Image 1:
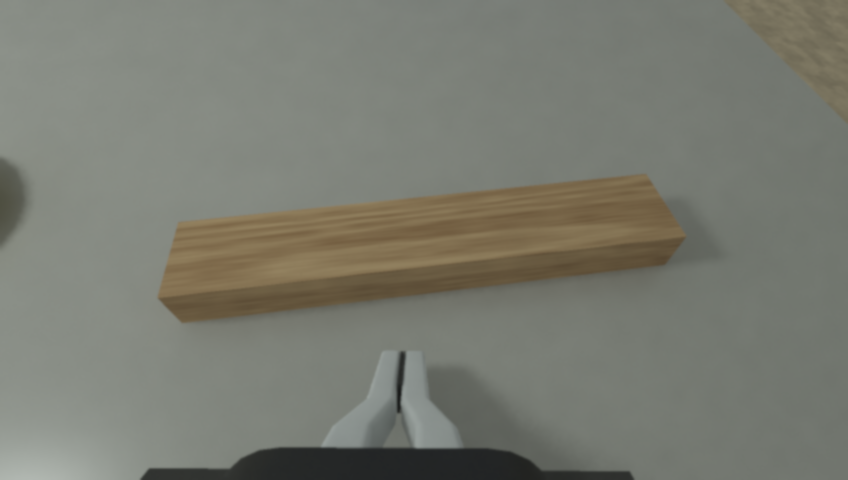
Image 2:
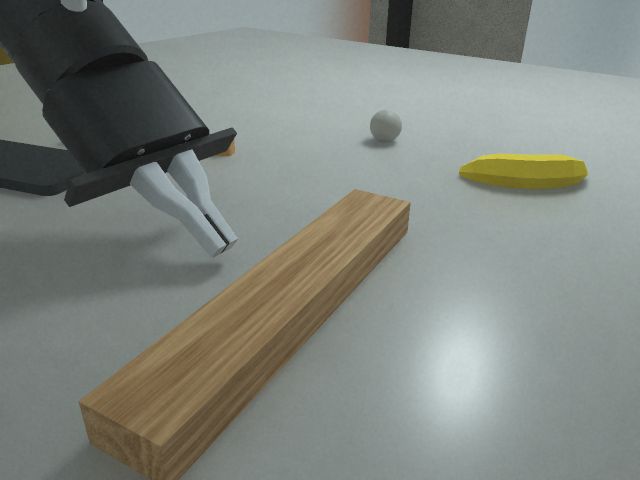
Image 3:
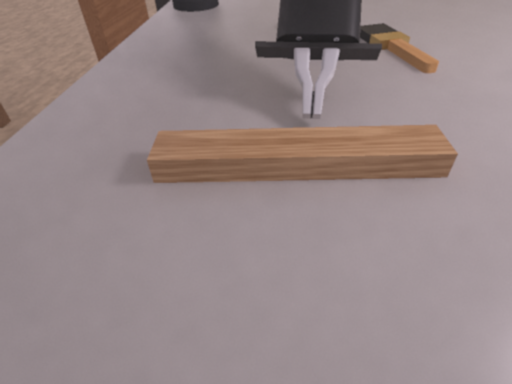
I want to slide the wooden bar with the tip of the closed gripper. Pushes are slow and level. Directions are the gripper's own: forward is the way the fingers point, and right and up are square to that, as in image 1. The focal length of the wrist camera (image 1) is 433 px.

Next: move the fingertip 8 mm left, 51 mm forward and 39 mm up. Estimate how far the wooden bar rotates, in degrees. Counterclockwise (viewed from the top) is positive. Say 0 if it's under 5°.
-15

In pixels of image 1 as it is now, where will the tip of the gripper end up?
(392, 236)

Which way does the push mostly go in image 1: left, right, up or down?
up

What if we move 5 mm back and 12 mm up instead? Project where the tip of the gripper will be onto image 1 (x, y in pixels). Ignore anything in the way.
(402, 344)

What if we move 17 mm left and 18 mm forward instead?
(367, 342)

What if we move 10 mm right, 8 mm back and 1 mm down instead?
(429, 378)
